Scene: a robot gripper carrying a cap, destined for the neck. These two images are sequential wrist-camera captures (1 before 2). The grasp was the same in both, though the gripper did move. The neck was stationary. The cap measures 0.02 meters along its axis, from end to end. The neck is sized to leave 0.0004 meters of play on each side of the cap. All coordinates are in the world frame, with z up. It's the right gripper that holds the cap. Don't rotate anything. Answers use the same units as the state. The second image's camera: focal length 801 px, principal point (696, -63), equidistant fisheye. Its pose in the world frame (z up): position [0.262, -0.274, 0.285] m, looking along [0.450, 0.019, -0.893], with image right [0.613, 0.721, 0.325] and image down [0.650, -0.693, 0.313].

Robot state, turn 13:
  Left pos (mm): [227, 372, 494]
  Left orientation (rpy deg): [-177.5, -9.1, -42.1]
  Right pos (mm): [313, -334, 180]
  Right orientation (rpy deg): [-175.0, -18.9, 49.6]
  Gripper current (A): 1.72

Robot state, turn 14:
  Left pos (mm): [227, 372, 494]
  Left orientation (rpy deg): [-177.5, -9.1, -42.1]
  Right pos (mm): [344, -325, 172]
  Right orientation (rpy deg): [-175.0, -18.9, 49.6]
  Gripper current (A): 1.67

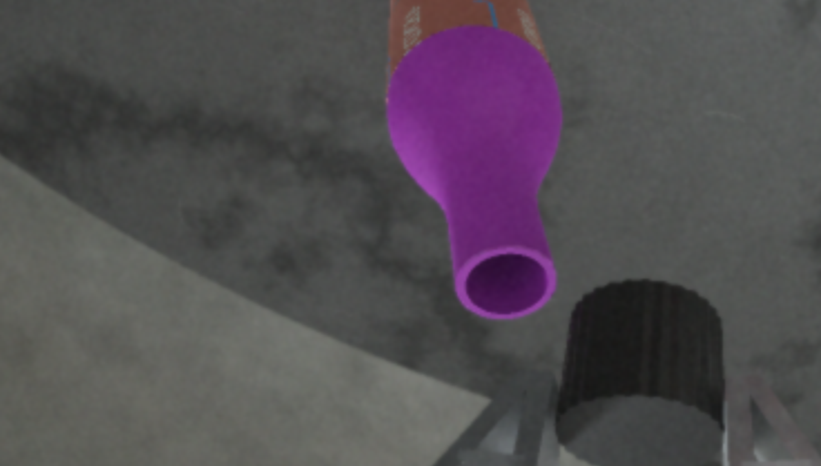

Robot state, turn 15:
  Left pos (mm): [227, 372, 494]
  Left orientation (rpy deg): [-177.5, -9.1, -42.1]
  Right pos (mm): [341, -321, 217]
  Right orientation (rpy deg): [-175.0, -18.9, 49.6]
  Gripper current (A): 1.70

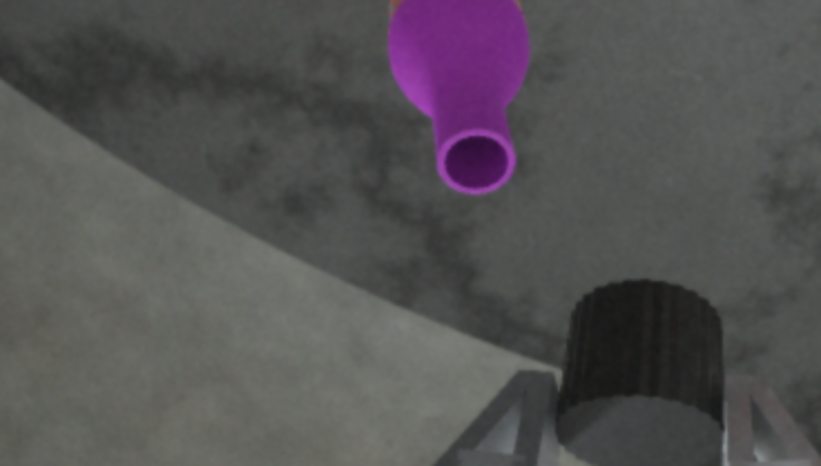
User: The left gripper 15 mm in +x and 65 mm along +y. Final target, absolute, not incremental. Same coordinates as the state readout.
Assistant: [242, 437, 494]
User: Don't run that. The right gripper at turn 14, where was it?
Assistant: [344, -325, 172]
